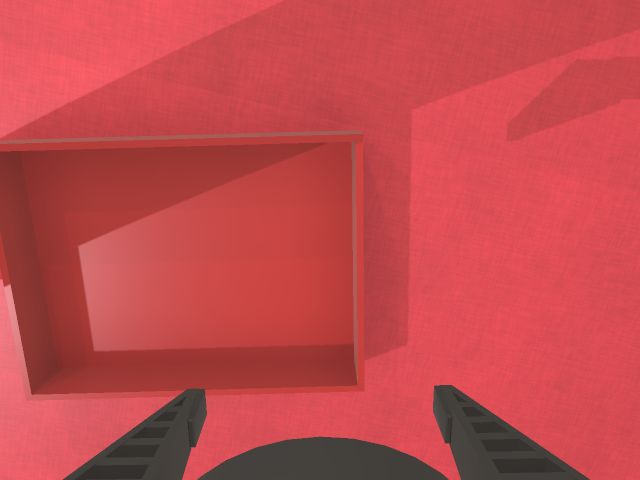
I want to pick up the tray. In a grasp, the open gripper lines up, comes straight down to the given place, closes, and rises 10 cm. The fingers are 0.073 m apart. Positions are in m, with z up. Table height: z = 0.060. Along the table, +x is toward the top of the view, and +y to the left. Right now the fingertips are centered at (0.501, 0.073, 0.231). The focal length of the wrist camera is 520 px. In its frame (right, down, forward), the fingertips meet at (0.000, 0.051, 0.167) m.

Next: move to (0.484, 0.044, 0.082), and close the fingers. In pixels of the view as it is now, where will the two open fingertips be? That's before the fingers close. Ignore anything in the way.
(304, 289) and (424, 287)

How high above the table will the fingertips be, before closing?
0.022 m

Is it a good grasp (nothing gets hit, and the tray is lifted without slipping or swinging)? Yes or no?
Yes

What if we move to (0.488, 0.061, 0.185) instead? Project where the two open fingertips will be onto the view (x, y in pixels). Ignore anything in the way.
(259, 367) and (435, 364)

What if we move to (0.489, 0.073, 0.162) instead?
(238, 340) and (398, 338)

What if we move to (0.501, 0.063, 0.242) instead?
(231, 423) and (473, 419)

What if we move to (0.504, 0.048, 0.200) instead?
(288, 349) and (480, 346)

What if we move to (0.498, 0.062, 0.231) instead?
(241, 411) and (466, 408)

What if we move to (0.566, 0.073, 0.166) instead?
(229, 172) and (407, 169)
